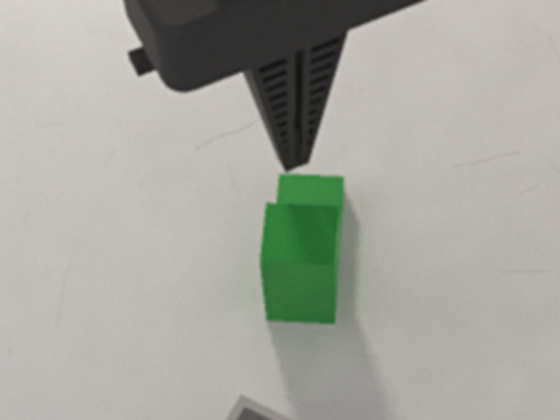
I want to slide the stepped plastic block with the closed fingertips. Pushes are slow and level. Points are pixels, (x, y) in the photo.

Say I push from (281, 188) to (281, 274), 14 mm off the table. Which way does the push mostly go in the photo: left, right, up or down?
down

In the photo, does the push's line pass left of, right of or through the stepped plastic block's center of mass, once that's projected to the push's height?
Left of it

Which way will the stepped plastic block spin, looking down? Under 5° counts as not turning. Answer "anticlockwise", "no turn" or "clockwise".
anticlockwise
